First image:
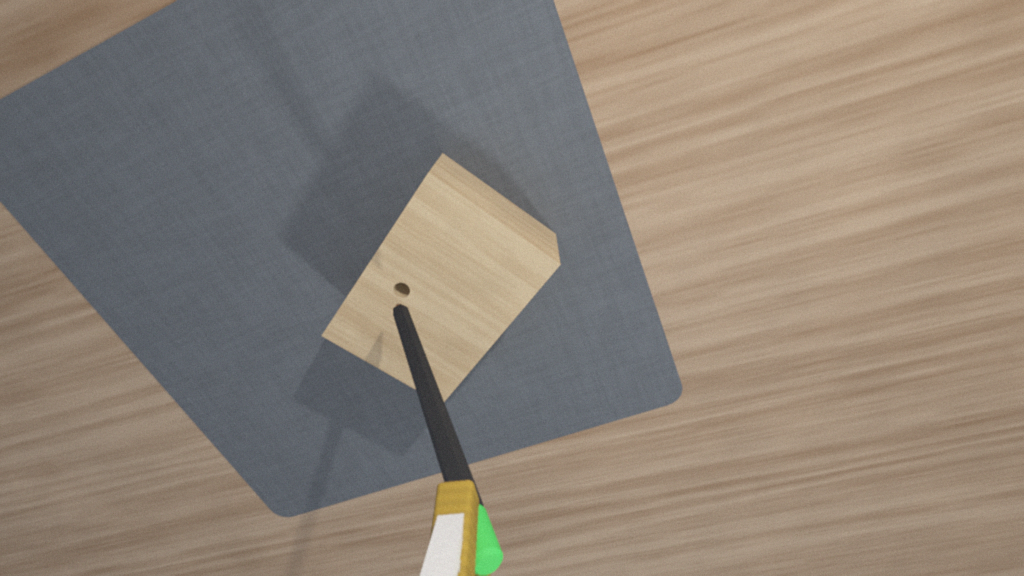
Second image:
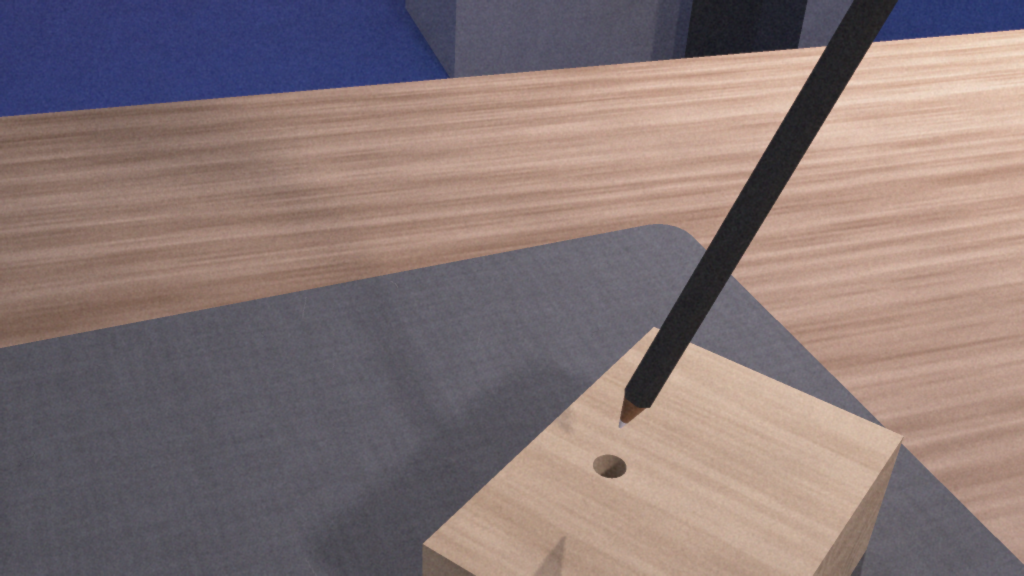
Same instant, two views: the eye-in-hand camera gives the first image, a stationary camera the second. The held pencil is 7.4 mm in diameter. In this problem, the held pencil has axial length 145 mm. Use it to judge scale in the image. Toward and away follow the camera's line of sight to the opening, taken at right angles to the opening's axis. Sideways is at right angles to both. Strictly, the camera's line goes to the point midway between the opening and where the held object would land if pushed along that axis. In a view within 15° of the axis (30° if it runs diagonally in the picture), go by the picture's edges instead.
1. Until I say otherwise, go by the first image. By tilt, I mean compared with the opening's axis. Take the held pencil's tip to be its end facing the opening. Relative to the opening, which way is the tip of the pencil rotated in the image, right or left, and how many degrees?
Left, 16 degrees
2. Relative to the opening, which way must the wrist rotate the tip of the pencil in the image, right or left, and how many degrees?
Right, 16 degrees
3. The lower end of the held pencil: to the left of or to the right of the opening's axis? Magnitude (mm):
Right, 1.1 mm
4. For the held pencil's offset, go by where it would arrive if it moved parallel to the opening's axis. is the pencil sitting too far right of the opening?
yes
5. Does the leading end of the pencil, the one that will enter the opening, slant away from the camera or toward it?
away
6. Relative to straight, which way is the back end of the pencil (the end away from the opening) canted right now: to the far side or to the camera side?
Camera side
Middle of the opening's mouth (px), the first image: (401, 290)
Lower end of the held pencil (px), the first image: (397, 303)
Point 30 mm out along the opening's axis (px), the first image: (386, 321)
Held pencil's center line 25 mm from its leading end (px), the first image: (405, 326)
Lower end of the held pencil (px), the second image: (619, 427)
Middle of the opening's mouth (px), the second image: (609, 466)
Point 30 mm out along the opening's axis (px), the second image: (623, 369)
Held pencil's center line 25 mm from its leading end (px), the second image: (669, 345)
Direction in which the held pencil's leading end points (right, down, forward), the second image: [-0.40, 0.79, 0.46]
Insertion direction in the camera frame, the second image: [-0.05, 0.82, 0.57]
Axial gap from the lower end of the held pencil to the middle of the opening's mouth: 13.0 mm
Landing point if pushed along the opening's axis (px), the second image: (614, 467)
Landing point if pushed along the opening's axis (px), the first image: (403, 291)
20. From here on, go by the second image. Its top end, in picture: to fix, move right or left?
left
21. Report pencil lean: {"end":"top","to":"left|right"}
{"end":"top","to":"right"}
